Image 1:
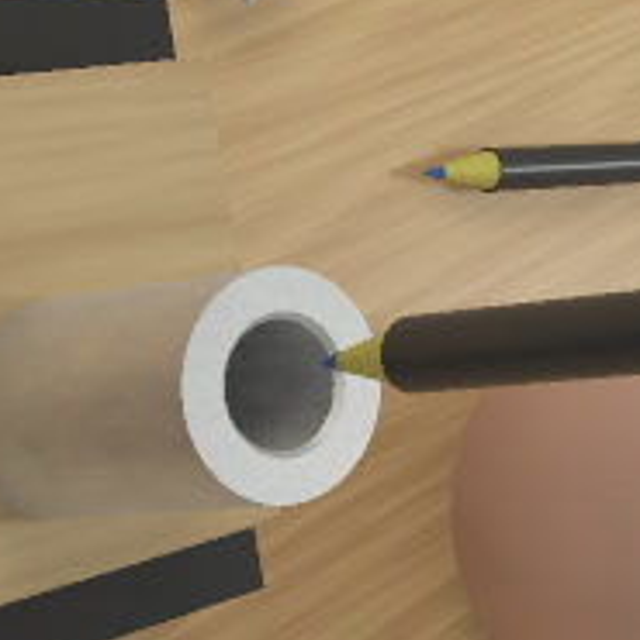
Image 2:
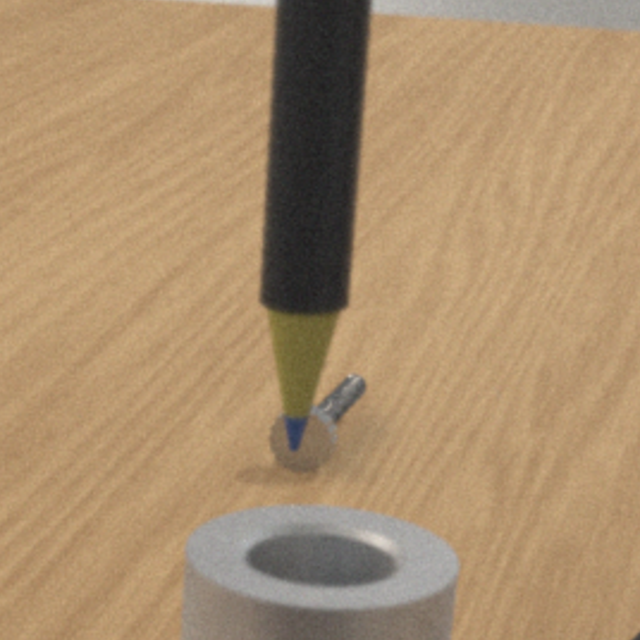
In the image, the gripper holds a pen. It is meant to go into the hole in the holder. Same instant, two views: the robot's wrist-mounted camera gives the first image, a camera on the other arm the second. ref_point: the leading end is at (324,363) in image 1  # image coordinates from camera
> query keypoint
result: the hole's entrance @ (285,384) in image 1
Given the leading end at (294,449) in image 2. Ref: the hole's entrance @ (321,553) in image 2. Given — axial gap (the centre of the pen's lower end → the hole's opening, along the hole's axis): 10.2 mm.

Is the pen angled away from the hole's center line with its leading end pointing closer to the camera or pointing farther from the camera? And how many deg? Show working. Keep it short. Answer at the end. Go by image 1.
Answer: If it were straight, the pen would be seen about 39° from end-on
It's seen about 37° from end-on
Its rear end leans 39 - 37 = 2° closer to the camera, so its leading end points farther from the camera
=> farther, 2°

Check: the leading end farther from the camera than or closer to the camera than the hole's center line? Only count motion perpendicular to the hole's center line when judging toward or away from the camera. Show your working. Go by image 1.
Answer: Image 1: leading end at (324,363), hole at (285,384)
Image 2: leading end at (294,449), hole at (321,553)
Let g be the gap along the axis, d the offset away from image 1's camera, and s the offset downward in image 1
s ≈ -1.7 mm
In image 1 it looks 3.7 mm out along the axis: 0.62 g + 0.79 d = 3.7
In image 2 it looks 8.7 mm out along the axis: 0.93 g + 0.33 d - 0.18 s = 8.7
Solving: g = 10.2 mm, d = -3.3 mm
=> closer

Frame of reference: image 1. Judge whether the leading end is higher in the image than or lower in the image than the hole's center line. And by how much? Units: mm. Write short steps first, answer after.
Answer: Leading end at (324,363), hole at (285,384)
Gap along the axis ≈ 10.2 mm
Pushed straight in, it lands at (256,370)
Its miss has a component of 16.9 px up in the image
Scale that way ≈ 10.03 px/mm
Offset = 16.9 / 10.03 = 1.7 mm
=> higher, 1.7 mm
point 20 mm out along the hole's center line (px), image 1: (421,370)
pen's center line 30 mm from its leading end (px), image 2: (318,90)
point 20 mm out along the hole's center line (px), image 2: (340,332)
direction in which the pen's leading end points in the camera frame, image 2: [0.00, 0.88, 0.48]
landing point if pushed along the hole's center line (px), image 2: (285,560)

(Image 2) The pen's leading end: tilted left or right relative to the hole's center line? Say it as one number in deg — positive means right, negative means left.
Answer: 1

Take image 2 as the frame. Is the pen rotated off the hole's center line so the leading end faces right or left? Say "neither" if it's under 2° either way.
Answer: neither
